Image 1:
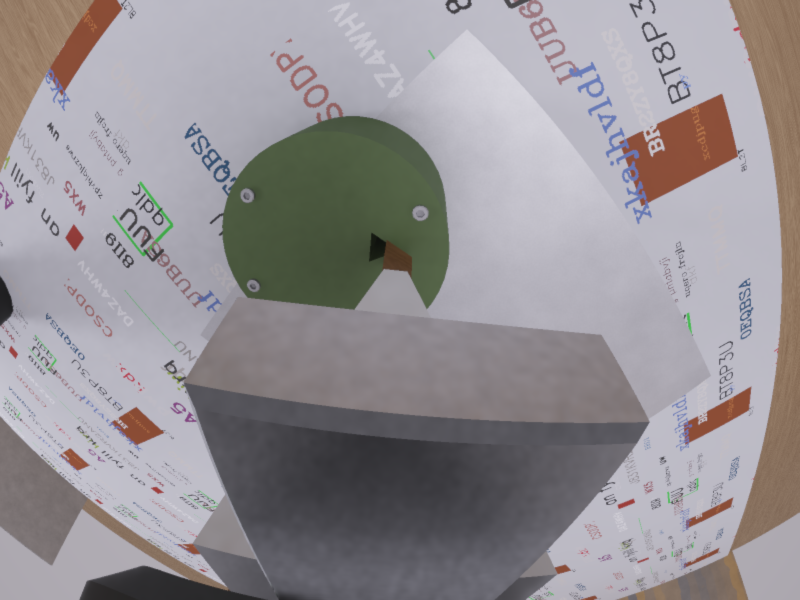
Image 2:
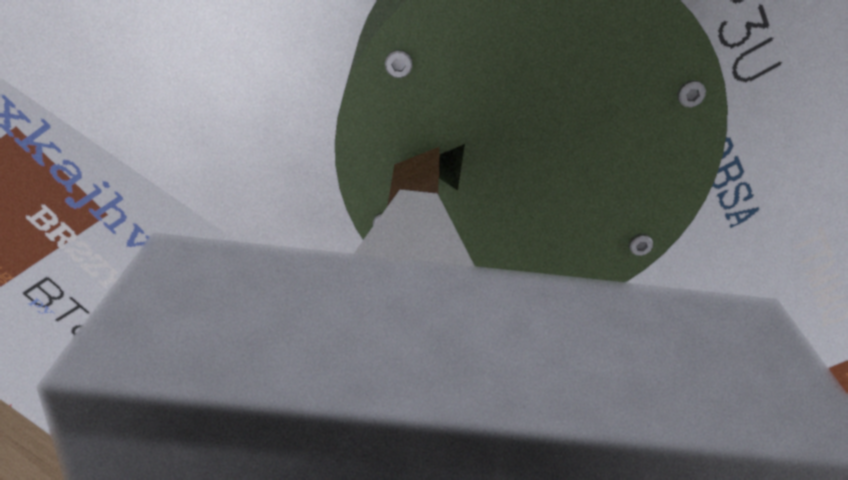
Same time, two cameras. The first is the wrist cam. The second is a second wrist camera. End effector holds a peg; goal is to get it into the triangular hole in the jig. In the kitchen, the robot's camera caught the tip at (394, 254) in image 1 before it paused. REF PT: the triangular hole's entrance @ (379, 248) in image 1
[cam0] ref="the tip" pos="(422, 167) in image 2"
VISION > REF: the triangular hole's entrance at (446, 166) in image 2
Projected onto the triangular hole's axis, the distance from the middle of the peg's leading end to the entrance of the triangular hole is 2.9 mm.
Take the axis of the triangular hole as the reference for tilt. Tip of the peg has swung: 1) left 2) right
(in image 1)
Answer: 1
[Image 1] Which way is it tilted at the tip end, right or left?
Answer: left
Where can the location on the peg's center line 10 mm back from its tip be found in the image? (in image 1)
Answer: (392, 267)
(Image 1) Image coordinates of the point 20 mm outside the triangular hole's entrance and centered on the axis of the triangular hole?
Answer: (372, 273)
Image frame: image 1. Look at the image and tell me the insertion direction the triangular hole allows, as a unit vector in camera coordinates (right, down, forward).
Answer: [0.08, -0.53, 0.85]
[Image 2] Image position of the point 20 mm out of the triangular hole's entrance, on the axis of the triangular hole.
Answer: (451, 207)
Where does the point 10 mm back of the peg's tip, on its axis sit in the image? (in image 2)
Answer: (420, 187)
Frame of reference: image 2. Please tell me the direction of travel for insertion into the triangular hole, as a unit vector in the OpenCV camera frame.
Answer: [-0.02, -0.52, 0.85]
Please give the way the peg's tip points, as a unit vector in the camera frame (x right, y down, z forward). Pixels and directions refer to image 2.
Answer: [0.03, -0.53, 0.85]
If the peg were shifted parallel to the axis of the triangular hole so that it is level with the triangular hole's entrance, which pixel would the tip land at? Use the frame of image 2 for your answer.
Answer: (422, 162)
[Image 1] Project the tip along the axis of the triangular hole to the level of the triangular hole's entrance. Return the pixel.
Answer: (394, 251)
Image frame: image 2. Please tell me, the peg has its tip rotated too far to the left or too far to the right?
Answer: Too far to the right.
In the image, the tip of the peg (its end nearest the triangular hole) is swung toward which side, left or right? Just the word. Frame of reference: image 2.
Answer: right
